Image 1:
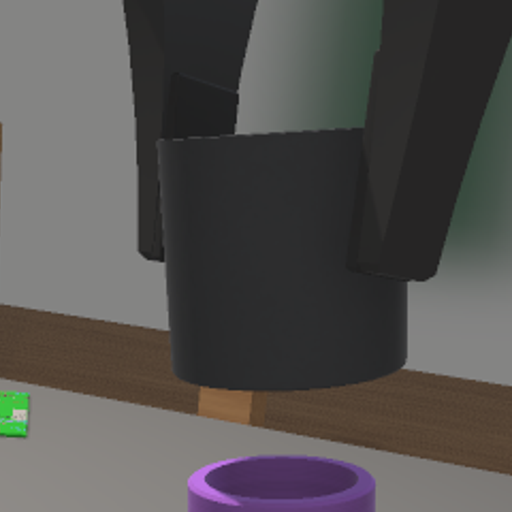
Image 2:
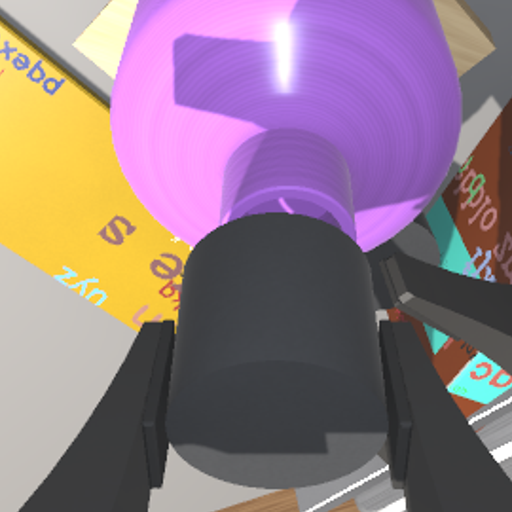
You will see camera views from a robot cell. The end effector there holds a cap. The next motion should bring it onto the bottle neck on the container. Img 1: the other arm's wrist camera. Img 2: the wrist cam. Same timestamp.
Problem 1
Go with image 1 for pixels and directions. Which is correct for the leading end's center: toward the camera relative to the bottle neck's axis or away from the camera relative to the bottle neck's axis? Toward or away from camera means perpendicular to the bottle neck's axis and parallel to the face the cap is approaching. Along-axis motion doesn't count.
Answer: Away
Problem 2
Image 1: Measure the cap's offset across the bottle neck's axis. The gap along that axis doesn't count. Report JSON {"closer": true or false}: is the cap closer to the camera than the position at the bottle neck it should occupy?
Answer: {"closer": false}
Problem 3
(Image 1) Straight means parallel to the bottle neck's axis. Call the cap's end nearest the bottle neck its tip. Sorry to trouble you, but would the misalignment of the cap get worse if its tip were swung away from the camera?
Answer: Yes
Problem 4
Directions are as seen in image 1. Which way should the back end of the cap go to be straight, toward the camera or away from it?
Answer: Away from the camera, by 2°.
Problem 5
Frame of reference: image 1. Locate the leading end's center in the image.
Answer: [288, 365]
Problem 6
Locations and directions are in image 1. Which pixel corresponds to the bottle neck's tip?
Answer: [281, 477]
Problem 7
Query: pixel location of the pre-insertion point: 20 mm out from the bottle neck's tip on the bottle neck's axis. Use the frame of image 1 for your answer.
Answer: [281, 315]
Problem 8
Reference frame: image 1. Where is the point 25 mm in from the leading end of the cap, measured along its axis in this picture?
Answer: [282, 152]
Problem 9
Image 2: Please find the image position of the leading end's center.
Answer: [276, 283]
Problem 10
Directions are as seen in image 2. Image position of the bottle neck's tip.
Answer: [287, 244]
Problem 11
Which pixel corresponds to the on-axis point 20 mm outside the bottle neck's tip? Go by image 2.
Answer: [288, 328]
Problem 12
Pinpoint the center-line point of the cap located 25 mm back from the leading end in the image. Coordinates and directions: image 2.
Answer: [276, 417]
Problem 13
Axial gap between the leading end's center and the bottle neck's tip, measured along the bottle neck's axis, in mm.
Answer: 13.5 mm
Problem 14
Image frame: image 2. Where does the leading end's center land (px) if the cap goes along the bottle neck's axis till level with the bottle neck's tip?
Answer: [276, 229]
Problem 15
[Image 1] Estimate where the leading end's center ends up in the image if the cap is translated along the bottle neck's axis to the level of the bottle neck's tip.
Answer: [287, 469]
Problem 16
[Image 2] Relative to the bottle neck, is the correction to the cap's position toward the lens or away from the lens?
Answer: Away from the lens
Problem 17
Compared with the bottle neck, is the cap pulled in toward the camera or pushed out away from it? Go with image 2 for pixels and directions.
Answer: Pulled in
